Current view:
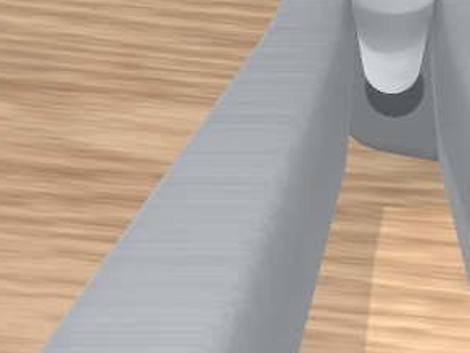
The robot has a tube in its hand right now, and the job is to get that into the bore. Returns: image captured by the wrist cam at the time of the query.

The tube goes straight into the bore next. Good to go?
Yes. It's lined up and straight, so guide it straight in.
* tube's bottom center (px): [391, 64]
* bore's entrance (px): [394, 86]
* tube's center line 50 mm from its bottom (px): [392, 9]
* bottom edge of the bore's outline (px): [394, 117]
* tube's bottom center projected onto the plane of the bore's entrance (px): [391, 87]
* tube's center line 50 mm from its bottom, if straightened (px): [391, 9]
